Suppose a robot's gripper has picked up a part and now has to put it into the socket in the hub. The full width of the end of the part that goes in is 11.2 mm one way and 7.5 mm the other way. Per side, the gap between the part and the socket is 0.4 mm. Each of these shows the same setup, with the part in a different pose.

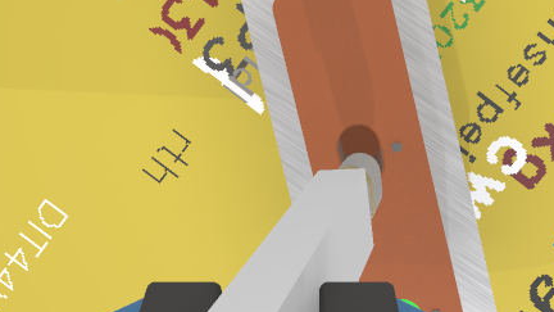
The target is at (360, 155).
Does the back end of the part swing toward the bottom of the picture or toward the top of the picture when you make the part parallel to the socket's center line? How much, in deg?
Up, 2.5°
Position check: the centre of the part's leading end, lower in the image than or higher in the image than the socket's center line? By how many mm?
Lower, 2.3 mm
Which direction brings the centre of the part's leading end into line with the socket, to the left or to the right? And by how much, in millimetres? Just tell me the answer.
Left, 0.6 mm

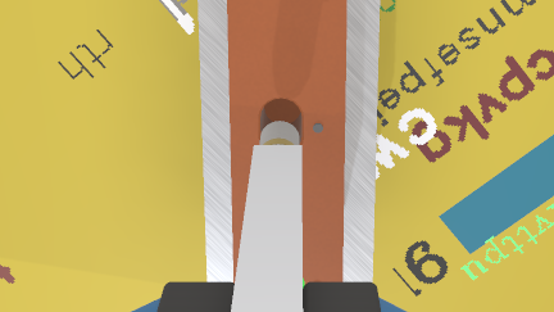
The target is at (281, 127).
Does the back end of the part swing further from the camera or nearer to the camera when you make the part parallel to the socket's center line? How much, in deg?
0.0°
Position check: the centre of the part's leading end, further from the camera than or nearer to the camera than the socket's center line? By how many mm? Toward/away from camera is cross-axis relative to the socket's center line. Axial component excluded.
0.0 mm
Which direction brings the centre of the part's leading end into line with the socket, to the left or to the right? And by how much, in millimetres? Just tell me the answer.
0.0 mm

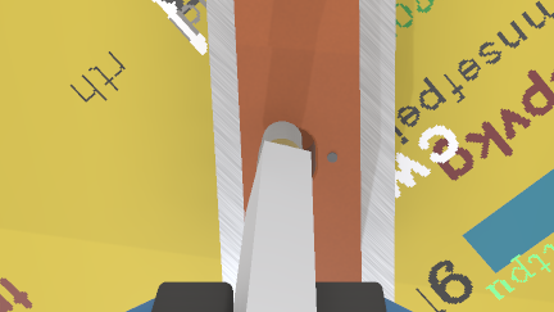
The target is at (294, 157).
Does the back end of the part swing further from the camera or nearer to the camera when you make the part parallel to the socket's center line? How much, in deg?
Further, 0.3°
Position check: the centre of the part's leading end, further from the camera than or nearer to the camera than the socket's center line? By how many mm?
Nearer, 3.4 mm
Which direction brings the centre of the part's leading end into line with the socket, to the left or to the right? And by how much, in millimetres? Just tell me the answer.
Right, 3.0 mm

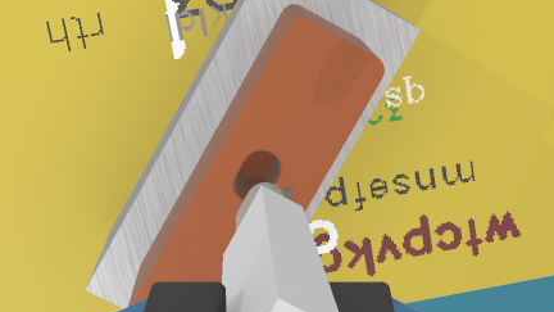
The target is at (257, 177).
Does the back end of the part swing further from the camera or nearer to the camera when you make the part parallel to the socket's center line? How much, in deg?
Further, 6.3°
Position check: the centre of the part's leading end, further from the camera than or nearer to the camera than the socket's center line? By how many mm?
Nearer, 0.2 mm
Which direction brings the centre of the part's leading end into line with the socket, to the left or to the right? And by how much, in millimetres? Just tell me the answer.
Left, 0.1 mm

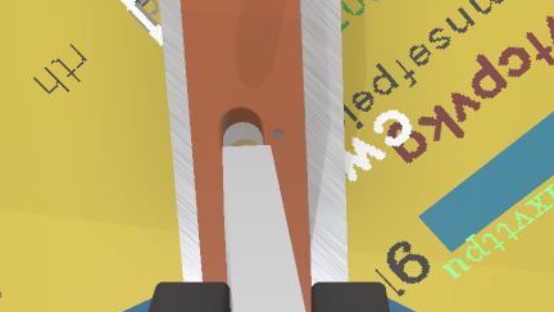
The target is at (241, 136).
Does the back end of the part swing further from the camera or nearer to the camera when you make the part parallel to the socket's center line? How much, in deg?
Further, 1.2°
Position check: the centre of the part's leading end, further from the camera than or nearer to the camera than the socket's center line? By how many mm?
Nearer, 2.3 mm
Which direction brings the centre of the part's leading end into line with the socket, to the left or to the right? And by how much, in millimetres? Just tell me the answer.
Left, 0.4 mm

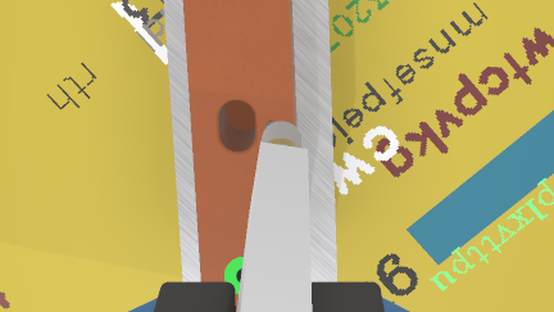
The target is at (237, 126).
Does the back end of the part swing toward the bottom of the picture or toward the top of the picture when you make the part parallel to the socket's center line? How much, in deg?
Up, 5.1°
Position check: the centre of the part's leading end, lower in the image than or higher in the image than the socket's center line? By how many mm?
Higher, 4.2 mm
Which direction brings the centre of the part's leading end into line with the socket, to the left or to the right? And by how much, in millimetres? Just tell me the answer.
Left, 10.5 mm

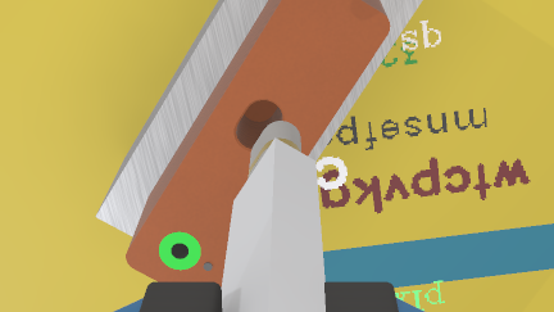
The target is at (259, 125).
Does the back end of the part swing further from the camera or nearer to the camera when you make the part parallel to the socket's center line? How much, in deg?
Nearer, 0.2°
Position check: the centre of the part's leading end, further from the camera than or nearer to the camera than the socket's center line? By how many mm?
Nearer, 5.9 mm
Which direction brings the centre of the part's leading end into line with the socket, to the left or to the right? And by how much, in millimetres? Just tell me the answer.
Left, 3.7 mm

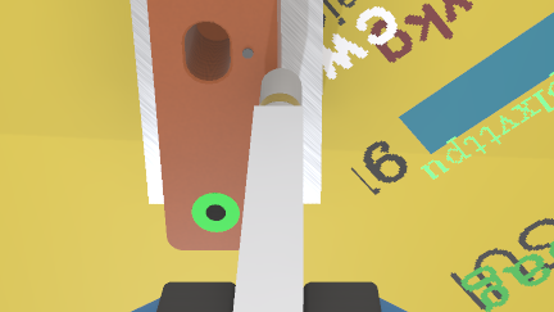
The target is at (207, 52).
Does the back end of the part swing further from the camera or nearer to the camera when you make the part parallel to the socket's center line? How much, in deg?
Nearer, 1.4°
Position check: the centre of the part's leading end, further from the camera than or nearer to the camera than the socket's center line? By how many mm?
Further, 5.1 mm
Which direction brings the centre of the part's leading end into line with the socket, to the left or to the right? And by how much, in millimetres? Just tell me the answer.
Left, 14.5 mm
